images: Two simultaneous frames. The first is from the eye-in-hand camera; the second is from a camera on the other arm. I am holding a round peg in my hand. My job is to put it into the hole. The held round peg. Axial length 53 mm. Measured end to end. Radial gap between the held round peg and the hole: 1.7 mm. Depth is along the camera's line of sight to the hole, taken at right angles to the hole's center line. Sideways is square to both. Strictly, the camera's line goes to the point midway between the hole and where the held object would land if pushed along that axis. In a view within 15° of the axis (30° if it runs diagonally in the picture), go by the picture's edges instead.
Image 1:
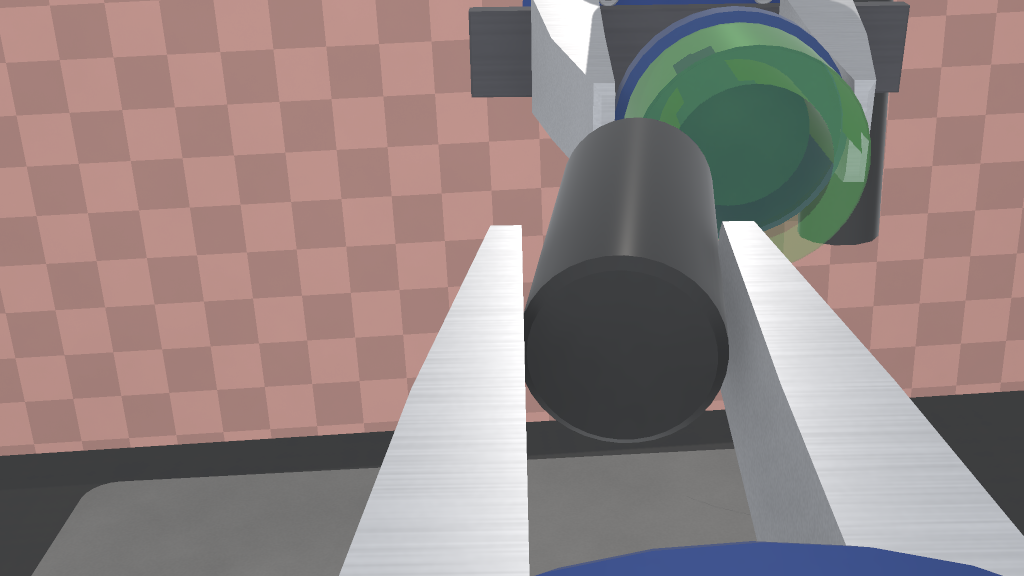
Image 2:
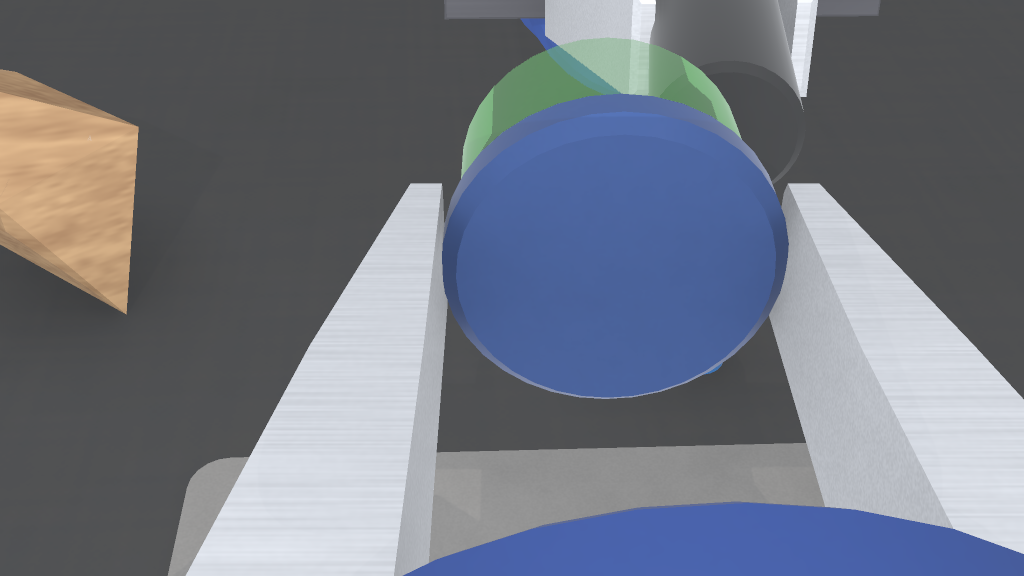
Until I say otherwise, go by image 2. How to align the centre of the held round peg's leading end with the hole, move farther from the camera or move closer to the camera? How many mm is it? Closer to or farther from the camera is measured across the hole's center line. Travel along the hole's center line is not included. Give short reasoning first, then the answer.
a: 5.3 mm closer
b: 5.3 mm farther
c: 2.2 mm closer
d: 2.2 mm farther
Image 2: tip at (726, 137), hole at (600, 167)
Image 1: tip at (636, 188), hole at (750, 165)
Let g be the gap along the axis, d the offset away from image 2's camera, and s the offset to the right in image 2
s ≈ 17.2 mm
In image 2 it looks 1.7 mm out along the axis: 0.49 g - 0.86 d + 0.1 s = 1.7
In image 1 it looks -5.2 mm out along the axis: 0.36 g + 0.63 d - 0.69 s = -5.2
Solving: g = 9.3 mm, d = 5.3 mm
So: a
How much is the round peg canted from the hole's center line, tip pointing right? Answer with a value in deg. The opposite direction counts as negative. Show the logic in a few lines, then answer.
Tip at (726, 137)
50 mm back along its center line: (712, 3)
If it were straight, that would be at (680, 3)
The difference has a component of 30.9 px right
At about 5.82 px/mm, that's 30.9 / 5.82 = 5.3 mm
Its rear end leans asin(5.3 / 50) = 6° that way, so its tip points left
So: -6
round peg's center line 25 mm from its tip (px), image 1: (630, 253)
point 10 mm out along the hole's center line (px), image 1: (762, 186)
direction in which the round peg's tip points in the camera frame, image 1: [0.13, -0.41, 0.90]
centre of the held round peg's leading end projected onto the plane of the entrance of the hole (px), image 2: (737, 169)
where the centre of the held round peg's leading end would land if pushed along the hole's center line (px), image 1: (632, 168)
